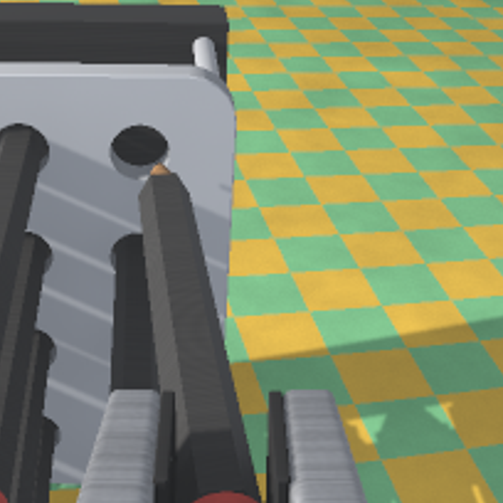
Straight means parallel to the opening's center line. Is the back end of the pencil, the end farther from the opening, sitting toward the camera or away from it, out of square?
Toward the camera
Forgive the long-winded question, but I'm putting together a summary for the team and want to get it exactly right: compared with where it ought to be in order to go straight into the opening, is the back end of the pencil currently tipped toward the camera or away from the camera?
Toward
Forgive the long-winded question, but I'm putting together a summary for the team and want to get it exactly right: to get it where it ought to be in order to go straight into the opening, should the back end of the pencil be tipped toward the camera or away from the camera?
Away
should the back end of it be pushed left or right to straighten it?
left
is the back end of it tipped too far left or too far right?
right
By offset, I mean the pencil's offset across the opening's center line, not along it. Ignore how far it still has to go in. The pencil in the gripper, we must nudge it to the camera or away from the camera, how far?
To the camera, 1.5 mm.
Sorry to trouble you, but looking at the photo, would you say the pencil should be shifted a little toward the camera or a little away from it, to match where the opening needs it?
toward
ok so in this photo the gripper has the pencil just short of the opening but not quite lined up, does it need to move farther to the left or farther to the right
farther to the left
